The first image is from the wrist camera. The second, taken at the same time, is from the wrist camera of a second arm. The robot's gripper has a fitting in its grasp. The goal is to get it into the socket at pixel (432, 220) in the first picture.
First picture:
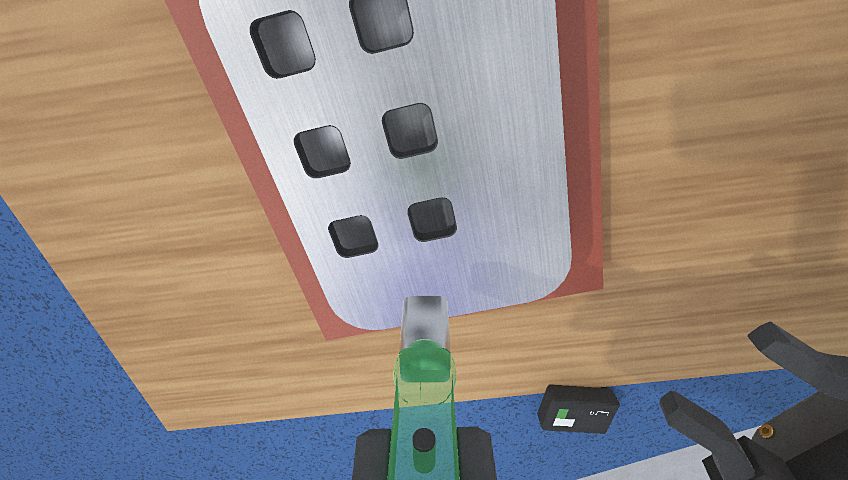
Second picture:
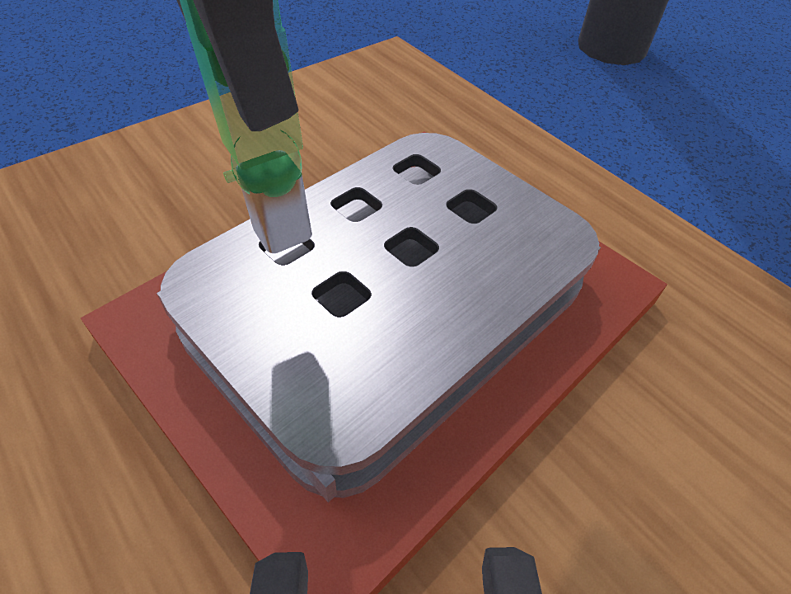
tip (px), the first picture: (425, 311)
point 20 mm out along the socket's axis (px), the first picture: (434, 251)
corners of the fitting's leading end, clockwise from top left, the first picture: (404, 295), (446, 295), (445, 326), (405, 326)
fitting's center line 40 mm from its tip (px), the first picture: (424, 447)
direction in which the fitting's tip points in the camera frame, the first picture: [0.01, -0.53, 0.85]
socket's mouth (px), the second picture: (341, 293)
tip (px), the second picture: (282, 232)
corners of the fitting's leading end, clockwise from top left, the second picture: (252, 227), (294, 211), (313, 238), (270, 256)
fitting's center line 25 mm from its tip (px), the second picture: (263, 150)
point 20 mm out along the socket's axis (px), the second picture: (339, 247)
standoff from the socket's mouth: 0.0297 m
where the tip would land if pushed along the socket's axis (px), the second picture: (294, 304)
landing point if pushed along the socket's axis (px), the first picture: (424, 256)
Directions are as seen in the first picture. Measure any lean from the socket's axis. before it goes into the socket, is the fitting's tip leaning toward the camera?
yes
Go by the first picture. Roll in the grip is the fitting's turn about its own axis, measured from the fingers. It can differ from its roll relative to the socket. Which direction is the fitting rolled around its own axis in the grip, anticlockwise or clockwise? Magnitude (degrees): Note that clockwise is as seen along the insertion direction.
0 deg
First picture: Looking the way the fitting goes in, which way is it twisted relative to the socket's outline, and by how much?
Clockwise, 13°
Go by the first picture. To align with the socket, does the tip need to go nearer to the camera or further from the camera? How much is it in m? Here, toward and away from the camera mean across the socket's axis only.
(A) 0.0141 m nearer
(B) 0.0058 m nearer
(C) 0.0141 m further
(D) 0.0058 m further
A
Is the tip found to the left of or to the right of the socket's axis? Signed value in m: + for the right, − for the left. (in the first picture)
-0.0032
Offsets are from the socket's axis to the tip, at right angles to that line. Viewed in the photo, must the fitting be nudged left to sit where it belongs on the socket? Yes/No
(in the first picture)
No
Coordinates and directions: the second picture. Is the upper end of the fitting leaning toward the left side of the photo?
Yes
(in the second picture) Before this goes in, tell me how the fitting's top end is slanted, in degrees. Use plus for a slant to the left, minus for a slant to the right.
+3°
